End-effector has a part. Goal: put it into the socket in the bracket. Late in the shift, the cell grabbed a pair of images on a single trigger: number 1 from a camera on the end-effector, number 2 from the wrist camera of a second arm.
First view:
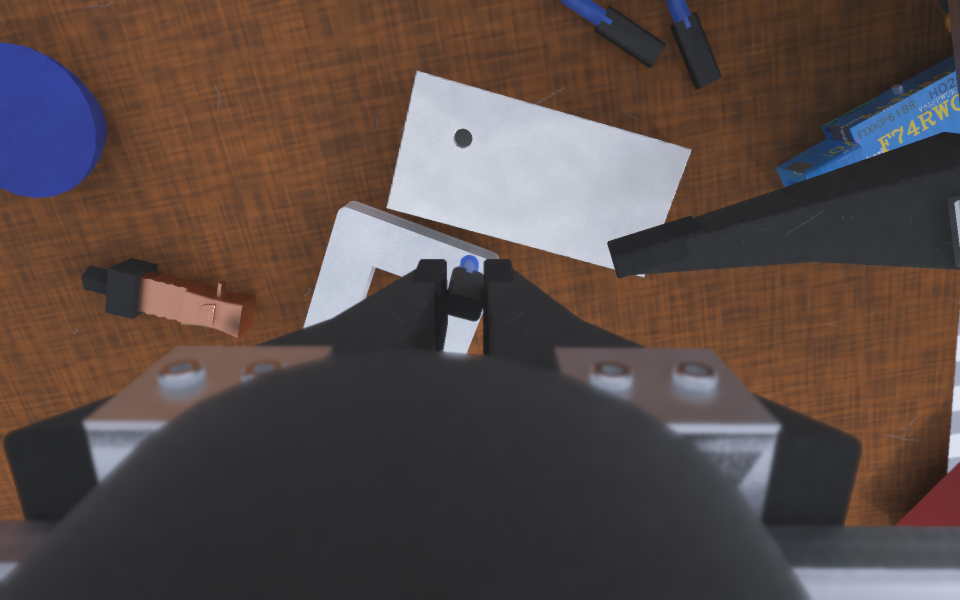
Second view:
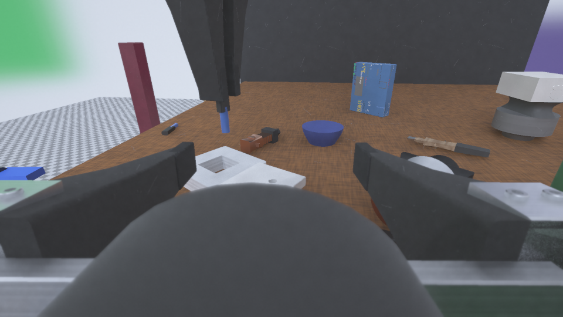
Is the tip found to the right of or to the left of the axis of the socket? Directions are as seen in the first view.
Right

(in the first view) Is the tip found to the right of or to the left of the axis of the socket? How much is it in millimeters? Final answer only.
3.0 mm right

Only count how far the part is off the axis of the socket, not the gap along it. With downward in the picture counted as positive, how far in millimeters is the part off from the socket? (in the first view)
+31.3 mm

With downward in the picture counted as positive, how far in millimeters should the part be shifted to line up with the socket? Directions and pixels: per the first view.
-31.3 mm

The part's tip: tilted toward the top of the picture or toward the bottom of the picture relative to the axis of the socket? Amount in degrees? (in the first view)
0°

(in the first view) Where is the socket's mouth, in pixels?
x=462, y=138

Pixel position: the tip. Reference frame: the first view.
x=469, y=264

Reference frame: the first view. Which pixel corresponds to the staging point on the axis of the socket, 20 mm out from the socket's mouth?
x=459, y=143

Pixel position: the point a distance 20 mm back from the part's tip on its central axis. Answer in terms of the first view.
x=466, y=286

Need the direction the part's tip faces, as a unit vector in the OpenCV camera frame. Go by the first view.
[0.02, -0.32, 0.95]

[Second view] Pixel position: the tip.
x=225, y=132

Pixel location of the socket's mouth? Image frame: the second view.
x=272, y=181

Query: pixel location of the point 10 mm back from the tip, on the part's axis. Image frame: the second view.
x=224, y=117

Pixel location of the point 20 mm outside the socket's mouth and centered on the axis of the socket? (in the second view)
x=271, y=154

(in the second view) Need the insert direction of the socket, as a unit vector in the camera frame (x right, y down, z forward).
[0.01, 0.91, 0.42]

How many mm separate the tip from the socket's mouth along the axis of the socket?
32.7 mm

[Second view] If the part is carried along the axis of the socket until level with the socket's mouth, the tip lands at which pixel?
x=230, y=175

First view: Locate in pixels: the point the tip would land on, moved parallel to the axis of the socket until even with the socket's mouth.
x=472, y=237
